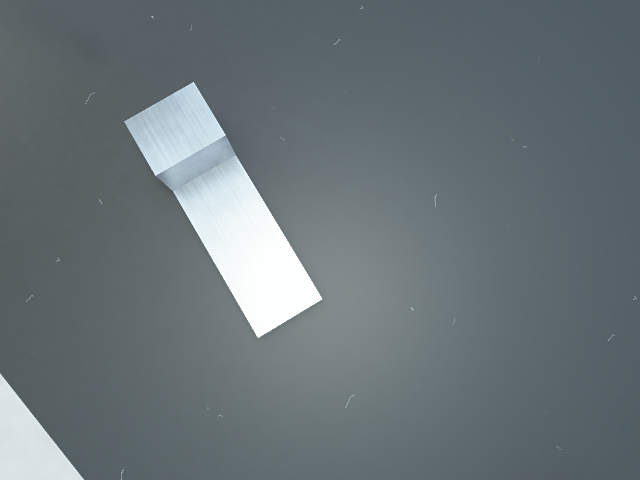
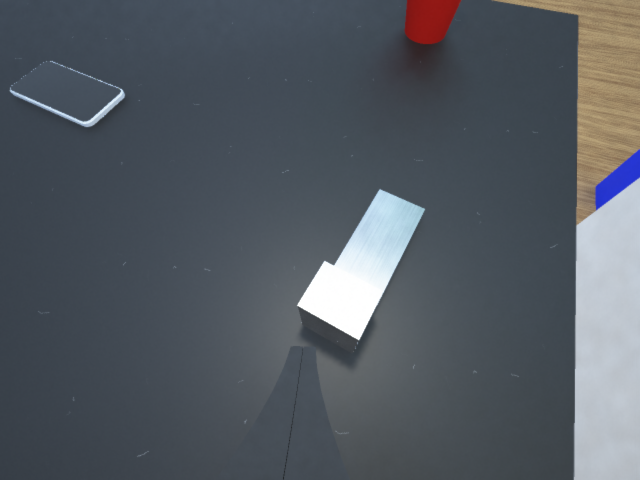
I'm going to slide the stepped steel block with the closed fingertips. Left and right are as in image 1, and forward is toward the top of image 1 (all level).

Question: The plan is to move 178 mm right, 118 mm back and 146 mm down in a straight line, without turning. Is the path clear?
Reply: Yes.
